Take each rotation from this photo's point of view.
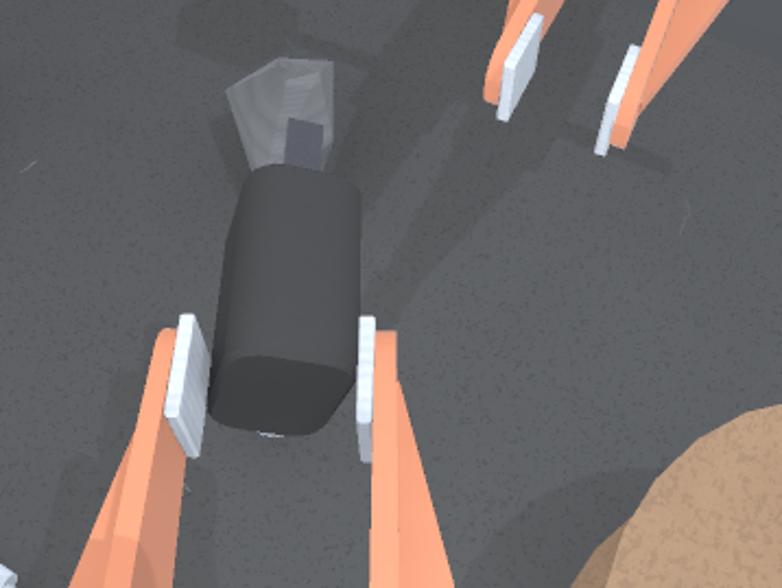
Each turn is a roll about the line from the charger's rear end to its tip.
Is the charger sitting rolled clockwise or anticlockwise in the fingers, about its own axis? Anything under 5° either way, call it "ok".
clockwise

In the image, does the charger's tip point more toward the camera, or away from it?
away
